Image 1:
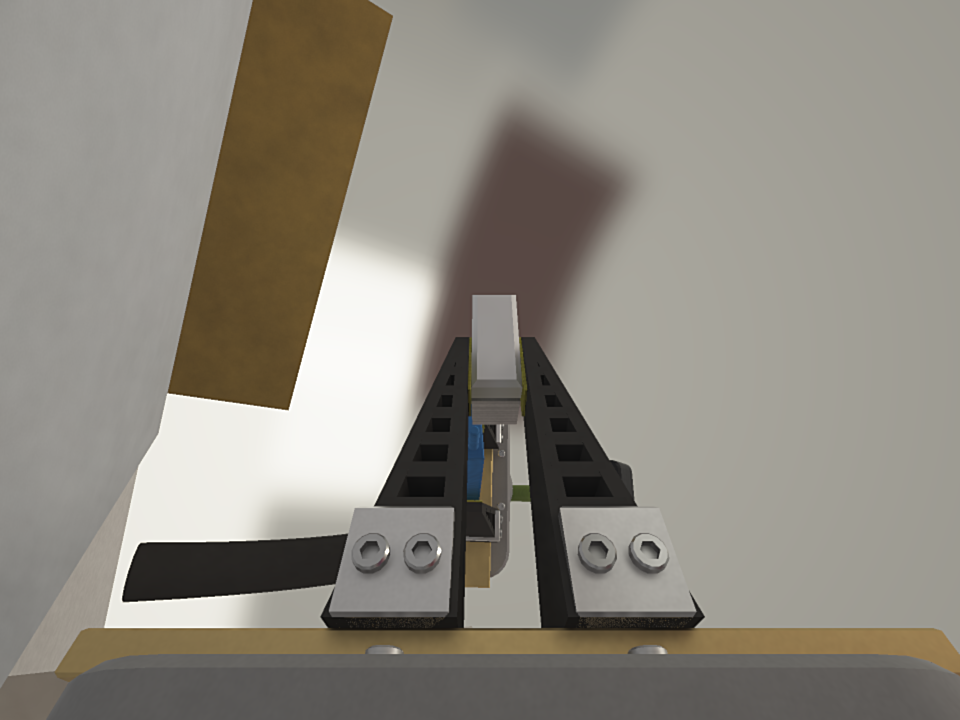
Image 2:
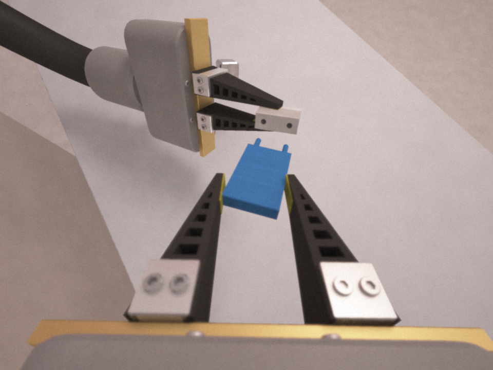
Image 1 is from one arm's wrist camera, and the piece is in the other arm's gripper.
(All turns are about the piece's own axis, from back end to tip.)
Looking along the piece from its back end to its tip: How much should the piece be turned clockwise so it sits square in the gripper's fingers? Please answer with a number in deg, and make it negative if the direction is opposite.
-4.7

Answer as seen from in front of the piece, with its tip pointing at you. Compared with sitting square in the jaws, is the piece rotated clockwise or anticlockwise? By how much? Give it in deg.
anticlockwise, 4.7 degrees
